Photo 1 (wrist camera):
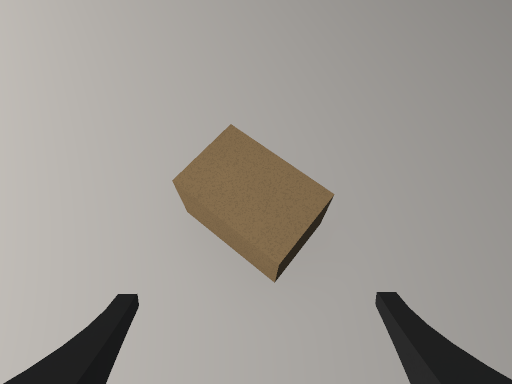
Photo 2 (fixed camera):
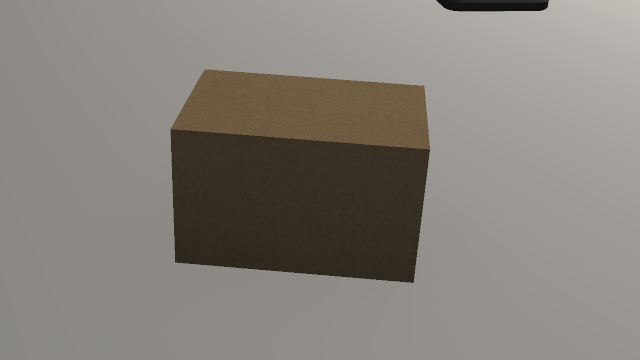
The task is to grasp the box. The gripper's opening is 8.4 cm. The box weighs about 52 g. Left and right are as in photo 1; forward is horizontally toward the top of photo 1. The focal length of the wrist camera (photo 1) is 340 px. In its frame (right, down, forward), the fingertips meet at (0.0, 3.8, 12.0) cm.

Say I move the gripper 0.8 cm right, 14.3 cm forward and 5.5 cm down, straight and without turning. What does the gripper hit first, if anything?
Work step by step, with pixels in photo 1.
Path of the gripper's tip: (257, 298) to (268, 93)
Height above the table: 10.3 cm to 4.8 cm
Nothing is in the way.
Answer: Nothing

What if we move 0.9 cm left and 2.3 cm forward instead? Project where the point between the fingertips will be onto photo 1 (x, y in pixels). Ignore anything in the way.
(232, 236)

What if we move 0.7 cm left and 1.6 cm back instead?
(237, 348)

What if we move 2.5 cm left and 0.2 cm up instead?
(184, 297)

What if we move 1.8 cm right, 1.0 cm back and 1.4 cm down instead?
(305, 331)

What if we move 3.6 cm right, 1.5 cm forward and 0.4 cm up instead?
(355, 255)

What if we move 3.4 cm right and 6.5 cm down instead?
(322, 317)

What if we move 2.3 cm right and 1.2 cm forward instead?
(320, 263)

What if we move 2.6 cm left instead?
(184, 298)
